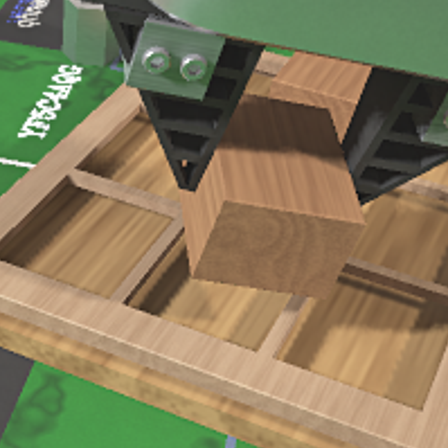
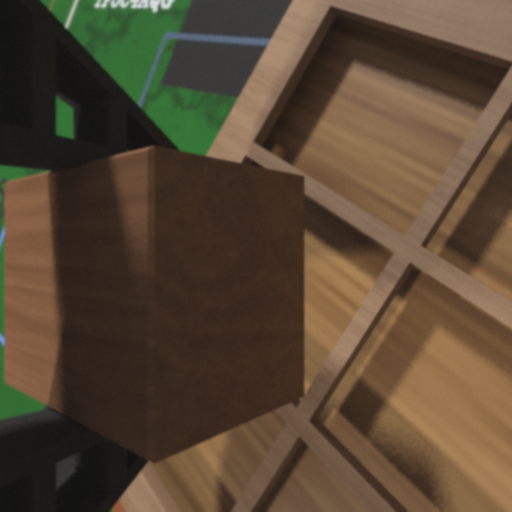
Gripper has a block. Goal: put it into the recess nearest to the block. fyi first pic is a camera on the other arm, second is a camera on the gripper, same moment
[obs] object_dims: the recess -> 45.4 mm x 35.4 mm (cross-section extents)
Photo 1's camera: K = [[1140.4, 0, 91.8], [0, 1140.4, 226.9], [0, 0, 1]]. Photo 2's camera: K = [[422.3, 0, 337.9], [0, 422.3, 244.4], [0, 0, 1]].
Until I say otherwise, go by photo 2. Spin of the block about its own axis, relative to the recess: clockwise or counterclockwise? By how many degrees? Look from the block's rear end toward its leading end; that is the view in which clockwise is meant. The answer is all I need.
30° counterclockwise
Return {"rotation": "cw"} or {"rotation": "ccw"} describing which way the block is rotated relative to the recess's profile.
{"rotation": "ccw"}
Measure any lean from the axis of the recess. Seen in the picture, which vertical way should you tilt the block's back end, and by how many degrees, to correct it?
Up, 11°
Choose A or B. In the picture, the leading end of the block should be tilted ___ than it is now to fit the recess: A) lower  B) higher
A
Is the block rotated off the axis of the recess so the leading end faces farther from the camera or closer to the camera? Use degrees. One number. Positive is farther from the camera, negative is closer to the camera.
-6
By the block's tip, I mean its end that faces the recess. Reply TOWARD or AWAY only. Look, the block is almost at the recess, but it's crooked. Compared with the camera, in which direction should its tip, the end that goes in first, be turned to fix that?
AWAY
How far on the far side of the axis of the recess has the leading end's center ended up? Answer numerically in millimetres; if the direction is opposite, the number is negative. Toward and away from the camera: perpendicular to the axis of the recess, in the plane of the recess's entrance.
-0.7
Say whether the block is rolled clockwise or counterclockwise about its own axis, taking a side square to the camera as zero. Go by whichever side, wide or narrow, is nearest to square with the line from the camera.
Clockwise
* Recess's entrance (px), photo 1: (222, 277)
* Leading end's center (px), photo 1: (246, 228)
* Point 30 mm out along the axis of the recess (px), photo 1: (237, 178)
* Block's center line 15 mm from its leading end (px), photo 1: (266, 182)
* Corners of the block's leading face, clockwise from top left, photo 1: (176, 164), (293, 184), (322, 299), (192, 278)
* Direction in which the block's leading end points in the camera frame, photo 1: [-0.24, 0.73, 0.64]
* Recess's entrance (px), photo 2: (268, 268)
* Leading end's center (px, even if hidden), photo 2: (214, 279)
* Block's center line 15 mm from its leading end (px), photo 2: (134, 285)
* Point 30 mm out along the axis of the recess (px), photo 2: (147, 241)
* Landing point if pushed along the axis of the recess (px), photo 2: (267, 287)
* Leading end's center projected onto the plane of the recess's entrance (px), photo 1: (238, 277)
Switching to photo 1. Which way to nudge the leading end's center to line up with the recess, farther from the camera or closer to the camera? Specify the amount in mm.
1.3 mm closer
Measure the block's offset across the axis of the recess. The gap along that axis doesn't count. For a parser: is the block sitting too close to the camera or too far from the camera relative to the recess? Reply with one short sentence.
It is too far from the camera.
